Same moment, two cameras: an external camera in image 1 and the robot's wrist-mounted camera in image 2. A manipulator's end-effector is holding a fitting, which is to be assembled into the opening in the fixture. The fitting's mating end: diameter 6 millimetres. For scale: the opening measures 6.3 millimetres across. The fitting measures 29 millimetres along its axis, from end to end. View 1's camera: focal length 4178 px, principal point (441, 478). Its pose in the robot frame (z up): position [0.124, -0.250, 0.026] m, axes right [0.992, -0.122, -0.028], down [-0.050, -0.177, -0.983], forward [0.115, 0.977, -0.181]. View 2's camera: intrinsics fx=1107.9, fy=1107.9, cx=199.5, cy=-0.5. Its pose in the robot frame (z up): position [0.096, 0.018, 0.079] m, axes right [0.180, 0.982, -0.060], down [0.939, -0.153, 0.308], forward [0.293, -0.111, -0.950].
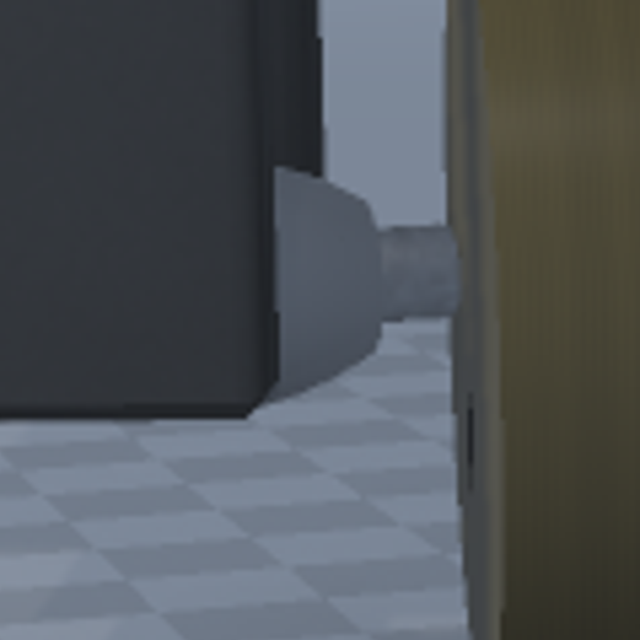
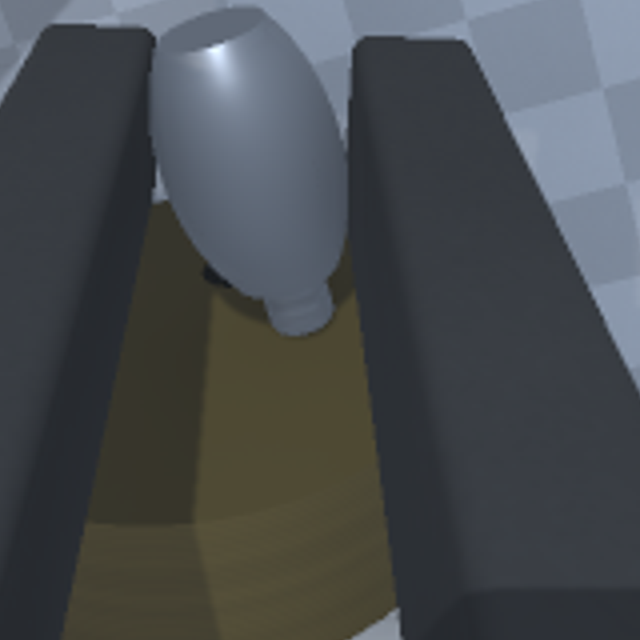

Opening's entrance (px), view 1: (470, 443)
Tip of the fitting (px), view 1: (449, 270)
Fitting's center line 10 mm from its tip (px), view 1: (295, 281)
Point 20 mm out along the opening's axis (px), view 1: (149, 455)
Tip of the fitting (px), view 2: (303, 316)
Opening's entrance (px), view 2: (233, 269)
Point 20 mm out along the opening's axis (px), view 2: (210, 88)
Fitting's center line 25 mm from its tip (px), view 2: (224, 74)
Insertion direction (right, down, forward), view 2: [0.12, 0.95, 0.30]
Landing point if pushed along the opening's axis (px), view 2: (303, 322)
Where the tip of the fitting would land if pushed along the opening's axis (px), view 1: (459, 270)
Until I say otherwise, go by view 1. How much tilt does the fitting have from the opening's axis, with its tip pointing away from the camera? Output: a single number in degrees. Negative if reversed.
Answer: 10.5
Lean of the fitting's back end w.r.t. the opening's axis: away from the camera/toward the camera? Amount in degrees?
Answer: Toward, 10.5°
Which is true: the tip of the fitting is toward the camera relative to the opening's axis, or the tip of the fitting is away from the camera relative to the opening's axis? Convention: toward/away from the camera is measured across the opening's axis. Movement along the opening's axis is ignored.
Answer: Away
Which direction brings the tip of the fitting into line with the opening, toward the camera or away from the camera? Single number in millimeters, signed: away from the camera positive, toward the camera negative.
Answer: -5.3
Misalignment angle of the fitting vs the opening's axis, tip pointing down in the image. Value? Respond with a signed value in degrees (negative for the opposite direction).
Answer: -1.9
